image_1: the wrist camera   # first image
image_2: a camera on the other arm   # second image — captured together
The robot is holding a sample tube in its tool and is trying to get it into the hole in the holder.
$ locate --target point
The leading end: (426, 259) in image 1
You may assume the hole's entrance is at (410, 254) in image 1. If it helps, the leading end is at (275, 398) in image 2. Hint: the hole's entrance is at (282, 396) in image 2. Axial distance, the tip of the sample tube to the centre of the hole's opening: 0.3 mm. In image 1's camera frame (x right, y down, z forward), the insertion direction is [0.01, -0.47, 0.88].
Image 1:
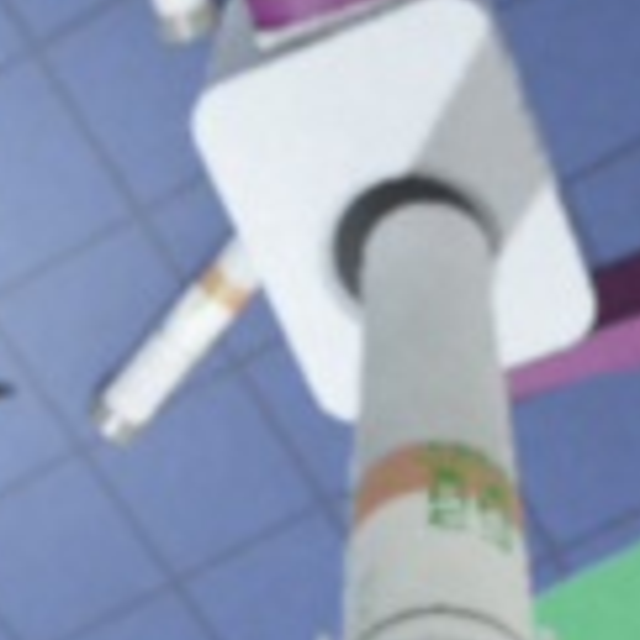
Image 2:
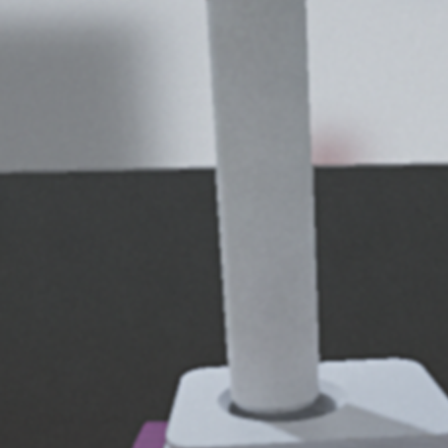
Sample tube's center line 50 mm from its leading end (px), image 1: (433, 481)
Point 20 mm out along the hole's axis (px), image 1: (415, 325)
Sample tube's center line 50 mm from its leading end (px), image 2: (258, 45)
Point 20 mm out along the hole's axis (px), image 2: (277, 268)
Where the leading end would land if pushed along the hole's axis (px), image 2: (275, 400)
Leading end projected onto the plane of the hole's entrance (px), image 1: (426, 258)
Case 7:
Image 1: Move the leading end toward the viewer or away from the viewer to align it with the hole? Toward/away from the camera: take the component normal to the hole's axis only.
Toward
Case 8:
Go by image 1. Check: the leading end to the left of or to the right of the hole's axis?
Right
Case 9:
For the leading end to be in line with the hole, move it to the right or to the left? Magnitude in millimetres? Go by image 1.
Left, 1.7 mm
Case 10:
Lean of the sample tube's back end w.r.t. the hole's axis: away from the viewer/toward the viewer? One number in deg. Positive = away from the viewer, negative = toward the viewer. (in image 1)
0.9
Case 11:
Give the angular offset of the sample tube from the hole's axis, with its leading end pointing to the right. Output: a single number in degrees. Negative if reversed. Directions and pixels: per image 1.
1.3
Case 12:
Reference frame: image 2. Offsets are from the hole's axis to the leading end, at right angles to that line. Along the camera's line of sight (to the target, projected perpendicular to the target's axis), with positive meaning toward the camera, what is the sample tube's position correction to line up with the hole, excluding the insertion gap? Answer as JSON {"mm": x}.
{"mm": -1.5}
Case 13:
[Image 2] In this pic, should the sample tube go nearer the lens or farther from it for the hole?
Farther
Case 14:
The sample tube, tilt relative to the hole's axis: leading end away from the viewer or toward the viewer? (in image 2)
Toward
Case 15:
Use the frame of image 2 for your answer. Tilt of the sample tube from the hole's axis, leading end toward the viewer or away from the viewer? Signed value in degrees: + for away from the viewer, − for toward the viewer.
-1.5
